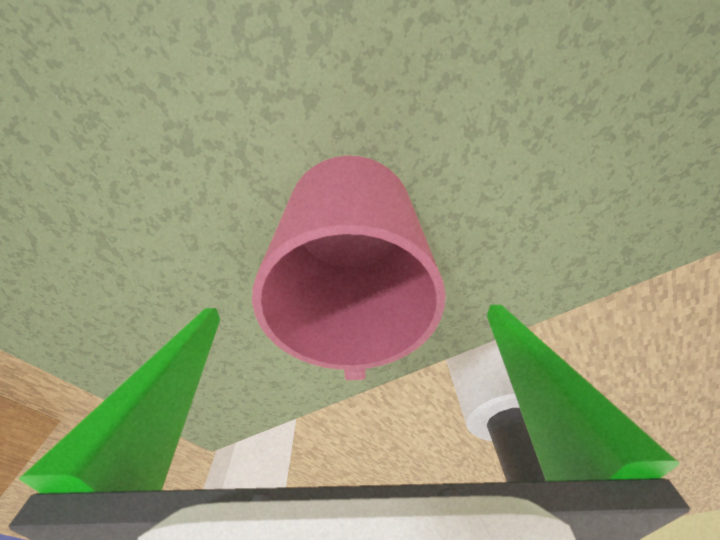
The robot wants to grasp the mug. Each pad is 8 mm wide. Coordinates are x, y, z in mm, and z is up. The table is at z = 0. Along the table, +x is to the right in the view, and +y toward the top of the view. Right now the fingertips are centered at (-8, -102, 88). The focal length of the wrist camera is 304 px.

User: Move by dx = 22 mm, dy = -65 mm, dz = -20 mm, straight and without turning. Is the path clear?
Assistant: Yes
